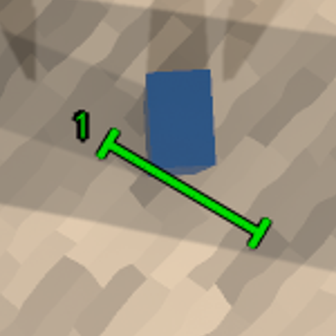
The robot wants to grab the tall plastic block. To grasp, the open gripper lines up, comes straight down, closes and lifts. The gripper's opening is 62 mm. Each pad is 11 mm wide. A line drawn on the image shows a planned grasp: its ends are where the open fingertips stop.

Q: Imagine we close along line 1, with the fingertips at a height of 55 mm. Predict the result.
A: A finger catches its edge, and pushes it aside.
